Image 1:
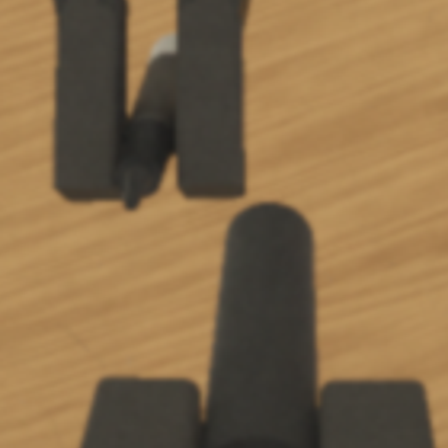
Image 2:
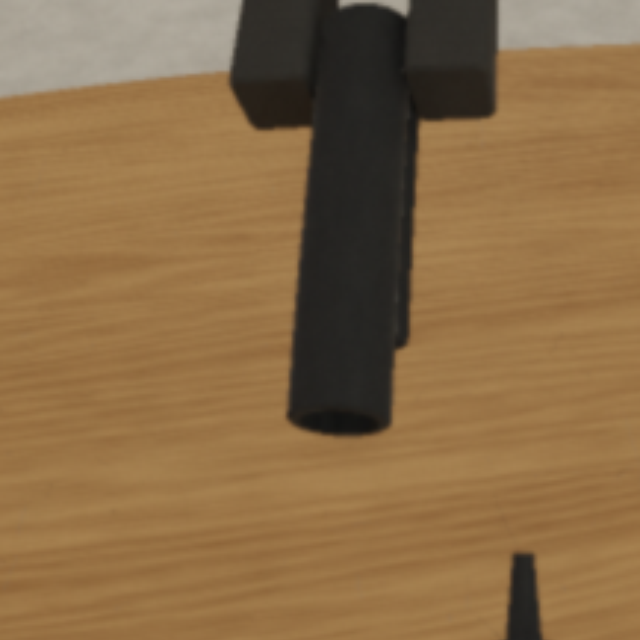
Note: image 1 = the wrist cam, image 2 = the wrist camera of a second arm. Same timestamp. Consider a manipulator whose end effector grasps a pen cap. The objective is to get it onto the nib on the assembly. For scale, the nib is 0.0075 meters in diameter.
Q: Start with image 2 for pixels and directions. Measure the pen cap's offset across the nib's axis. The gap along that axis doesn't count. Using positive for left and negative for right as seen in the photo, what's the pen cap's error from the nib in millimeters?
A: +18.9 mm
